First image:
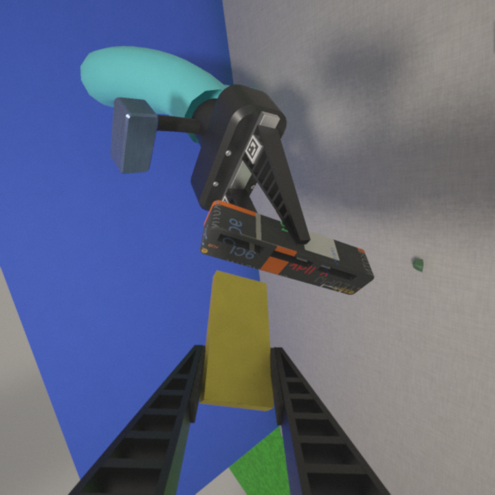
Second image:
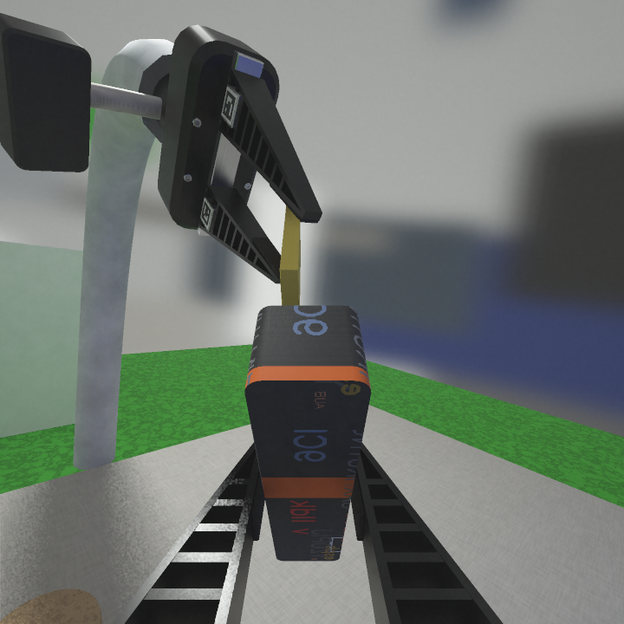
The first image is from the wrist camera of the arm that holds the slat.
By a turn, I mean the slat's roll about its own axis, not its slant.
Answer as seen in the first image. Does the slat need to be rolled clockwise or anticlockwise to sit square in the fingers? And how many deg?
anticlockwise, 21°
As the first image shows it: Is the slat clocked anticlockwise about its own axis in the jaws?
no
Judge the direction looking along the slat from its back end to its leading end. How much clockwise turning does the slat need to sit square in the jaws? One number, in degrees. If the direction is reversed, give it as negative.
-21
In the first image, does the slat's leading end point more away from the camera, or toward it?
away
